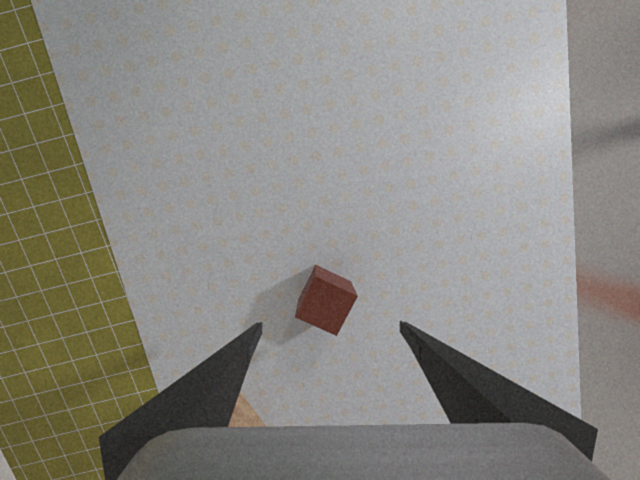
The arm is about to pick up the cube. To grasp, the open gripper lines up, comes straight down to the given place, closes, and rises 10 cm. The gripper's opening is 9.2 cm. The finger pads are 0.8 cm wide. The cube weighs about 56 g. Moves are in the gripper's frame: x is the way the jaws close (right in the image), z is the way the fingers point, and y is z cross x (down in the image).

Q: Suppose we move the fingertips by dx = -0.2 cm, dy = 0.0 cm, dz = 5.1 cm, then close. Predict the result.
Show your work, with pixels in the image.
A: Open fingertips: [273, 297] and [376, 296]
Their height above the table: 2.5 cm
Way in: clear.
The fingers overlap it by 1.5 cm from their tips.
Width at the pads: 4.7 cm
Once gripped, the pads press on it about 20° from head-on.
Weight: about 56 g
Center of mass: [325, 297], 0.3 cm horizontally from the middle of where it's gripped
The pads can hold that.
Answer: It's held firmly, and lifts cleanly.

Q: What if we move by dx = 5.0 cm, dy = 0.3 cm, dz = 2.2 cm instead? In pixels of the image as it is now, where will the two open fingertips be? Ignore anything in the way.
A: [334, 315] and [453, 315]

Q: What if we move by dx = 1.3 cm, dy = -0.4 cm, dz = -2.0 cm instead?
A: [277, 338] and [433, 337]
